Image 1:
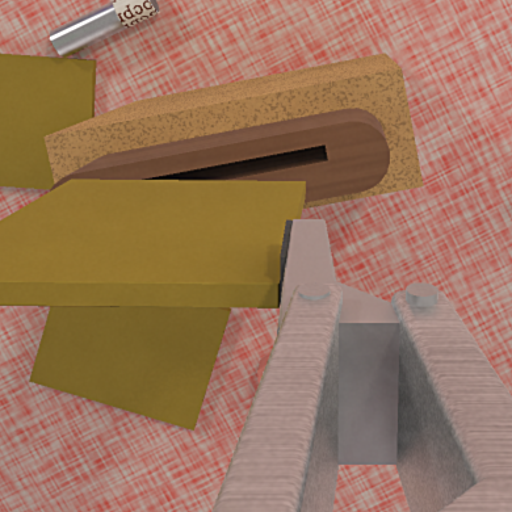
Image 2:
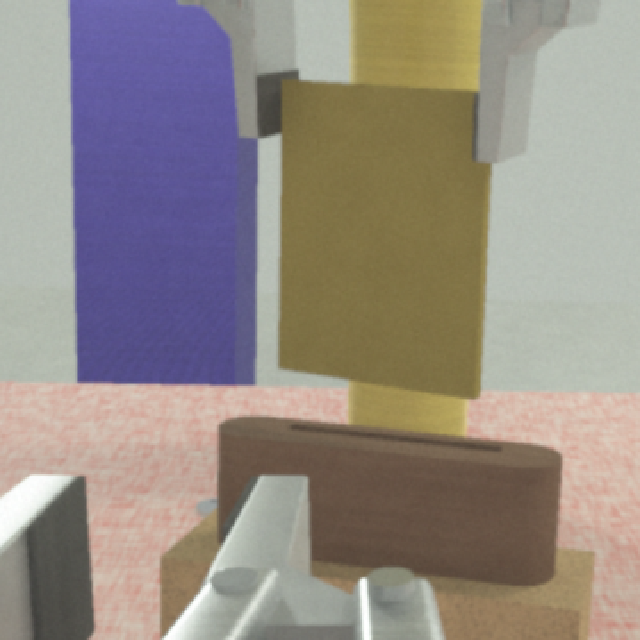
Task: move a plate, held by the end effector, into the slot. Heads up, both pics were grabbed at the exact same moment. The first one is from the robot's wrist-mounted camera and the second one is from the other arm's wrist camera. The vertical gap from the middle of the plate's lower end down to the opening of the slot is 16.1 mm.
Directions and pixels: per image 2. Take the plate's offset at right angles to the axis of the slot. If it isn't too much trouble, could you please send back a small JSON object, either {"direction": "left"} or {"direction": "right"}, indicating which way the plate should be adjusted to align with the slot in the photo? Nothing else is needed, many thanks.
{"direction": "right"}

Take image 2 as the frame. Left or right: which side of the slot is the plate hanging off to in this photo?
left
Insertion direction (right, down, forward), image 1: [0.00, -0.10, 1.00]
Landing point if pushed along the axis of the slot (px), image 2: (374, 435)
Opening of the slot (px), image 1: (218, 173)
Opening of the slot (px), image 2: (393, 437)
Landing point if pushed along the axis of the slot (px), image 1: (199, 176)
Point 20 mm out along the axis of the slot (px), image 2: (396, 371)
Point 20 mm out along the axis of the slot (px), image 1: (206, 187)
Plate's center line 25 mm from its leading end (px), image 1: (168, 209)

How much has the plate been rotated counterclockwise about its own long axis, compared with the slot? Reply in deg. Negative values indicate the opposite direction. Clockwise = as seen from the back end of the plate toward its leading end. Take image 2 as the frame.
-11.3

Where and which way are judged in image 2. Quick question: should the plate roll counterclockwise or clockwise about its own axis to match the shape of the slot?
Counterclockwise
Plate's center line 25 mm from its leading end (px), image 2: (379, 298)
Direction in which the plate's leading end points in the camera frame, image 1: [0.00, -0.10, 1.00]

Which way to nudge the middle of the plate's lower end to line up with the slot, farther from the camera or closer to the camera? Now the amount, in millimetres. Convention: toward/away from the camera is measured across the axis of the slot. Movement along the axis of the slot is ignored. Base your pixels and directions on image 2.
1.6 mm closer

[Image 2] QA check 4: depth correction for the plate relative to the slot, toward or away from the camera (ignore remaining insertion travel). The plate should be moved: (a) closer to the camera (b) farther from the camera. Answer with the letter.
a

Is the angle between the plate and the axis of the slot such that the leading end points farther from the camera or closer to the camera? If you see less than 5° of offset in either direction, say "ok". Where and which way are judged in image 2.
ok
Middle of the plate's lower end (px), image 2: (376, 382)
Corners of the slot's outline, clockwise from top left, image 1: (109, 185), (325, 144), (328, 160), (113, 201)
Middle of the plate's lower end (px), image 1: (188, 188)

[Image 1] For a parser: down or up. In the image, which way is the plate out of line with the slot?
down
